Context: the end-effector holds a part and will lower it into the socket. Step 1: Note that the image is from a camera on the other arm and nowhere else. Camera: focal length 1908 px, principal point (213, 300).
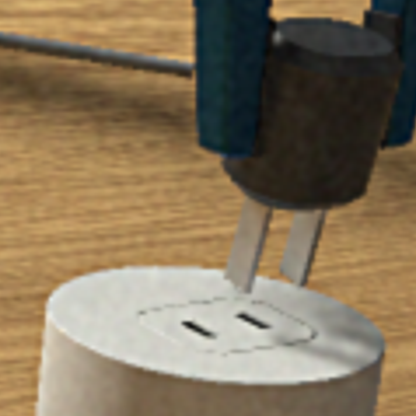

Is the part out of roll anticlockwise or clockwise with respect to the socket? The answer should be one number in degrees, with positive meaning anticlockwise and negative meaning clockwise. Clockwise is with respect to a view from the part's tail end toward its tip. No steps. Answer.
-1.9
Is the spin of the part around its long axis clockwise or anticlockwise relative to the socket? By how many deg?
1.9° clockwise
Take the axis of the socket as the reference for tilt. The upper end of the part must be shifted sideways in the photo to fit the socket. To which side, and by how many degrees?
Left, 6.9°
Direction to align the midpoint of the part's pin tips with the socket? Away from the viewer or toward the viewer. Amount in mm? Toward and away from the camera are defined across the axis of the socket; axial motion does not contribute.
3 mm toward
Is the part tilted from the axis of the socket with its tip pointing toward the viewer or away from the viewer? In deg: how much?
8.1° away
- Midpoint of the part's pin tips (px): (264, 283)
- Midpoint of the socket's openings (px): (227, 324)
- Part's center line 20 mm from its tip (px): (292, 183)
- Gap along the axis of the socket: 8 mm
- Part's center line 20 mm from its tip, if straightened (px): (279, 175)
